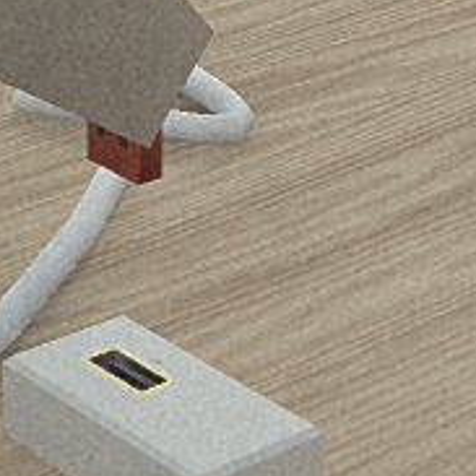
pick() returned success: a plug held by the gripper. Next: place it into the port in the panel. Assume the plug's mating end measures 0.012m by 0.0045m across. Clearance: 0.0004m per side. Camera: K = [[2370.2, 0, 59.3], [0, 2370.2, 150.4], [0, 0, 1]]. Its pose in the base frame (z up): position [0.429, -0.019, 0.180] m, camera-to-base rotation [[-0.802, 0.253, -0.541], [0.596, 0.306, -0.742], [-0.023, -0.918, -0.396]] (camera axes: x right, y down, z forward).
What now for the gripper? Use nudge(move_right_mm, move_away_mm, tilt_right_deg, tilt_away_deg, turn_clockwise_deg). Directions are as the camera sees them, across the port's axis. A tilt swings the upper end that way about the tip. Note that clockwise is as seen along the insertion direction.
nudge(0.0, 0.0, 0, 0, 0)
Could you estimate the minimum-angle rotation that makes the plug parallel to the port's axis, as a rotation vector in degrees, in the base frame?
[0, 0, 0]
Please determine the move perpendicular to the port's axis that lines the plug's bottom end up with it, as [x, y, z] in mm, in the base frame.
[0.0, 0.1, 0.0]
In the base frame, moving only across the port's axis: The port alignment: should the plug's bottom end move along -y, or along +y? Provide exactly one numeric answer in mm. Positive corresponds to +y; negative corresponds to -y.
0
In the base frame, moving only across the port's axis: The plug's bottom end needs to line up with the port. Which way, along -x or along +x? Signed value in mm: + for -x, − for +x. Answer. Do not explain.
0
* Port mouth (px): [127, 370]
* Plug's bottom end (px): [124, 169]
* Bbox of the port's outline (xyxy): [86, 348, 169, 392]
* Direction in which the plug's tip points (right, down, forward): [0.02, 0.92, 0.39]
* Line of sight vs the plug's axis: 66°
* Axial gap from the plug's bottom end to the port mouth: 32 mm
